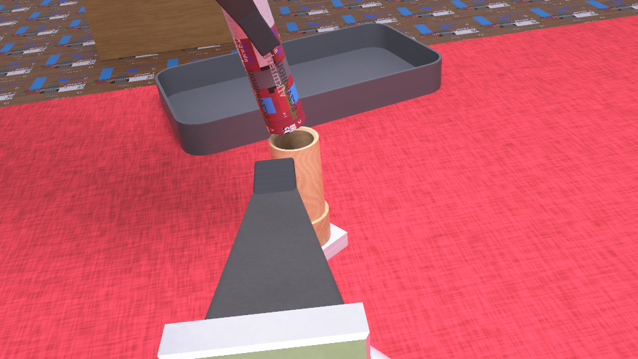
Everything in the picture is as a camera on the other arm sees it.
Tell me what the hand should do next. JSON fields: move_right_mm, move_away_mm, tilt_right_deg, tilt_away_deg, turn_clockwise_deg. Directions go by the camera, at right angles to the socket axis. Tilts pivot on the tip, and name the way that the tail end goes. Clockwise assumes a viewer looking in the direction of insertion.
{"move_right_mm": 2.7, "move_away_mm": 2.7, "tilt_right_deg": 11, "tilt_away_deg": 2, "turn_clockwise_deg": 0}
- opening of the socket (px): (293, 138)
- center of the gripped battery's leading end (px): (286, 123)
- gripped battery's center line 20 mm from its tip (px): (275, 90)
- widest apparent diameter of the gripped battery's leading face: 40 px
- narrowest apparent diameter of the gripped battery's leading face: 19 px
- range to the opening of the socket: 30.6 cm
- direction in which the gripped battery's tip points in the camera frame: [0.26, 0.77, 0.58]
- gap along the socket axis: 1.07 cm
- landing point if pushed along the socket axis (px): (288, 141)
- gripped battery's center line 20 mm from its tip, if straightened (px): (282, 88)
